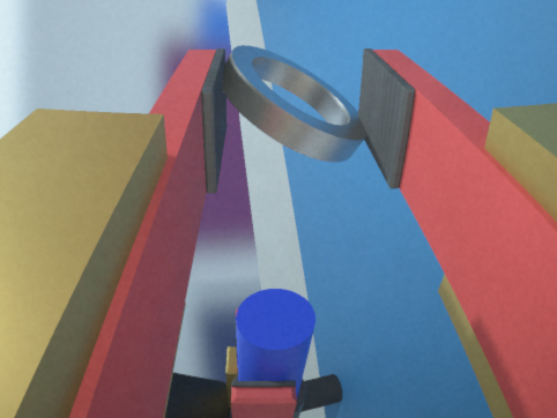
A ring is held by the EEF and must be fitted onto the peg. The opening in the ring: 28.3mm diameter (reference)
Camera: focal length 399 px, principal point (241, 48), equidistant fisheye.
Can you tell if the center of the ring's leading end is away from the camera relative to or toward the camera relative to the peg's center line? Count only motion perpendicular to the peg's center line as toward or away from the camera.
Away

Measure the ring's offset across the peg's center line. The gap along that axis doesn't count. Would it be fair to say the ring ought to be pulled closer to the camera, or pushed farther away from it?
pulled

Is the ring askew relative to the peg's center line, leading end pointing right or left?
Left
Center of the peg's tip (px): (275, 317)
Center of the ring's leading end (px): (288, 110)
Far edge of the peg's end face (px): (278, 288)
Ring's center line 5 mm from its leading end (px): (298, 94)
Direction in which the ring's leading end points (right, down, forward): [-0.48, 0.83, 0.28]
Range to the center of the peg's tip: 13.7 cm

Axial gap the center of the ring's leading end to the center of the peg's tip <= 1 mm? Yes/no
No
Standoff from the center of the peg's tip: 69.0 mm
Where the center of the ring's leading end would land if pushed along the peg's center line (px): (277, 286)
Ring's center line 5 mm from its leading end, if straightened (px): (288, 92)
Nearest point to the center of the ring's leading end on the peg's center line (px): (288, 138)
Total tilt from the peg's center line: 29.1°
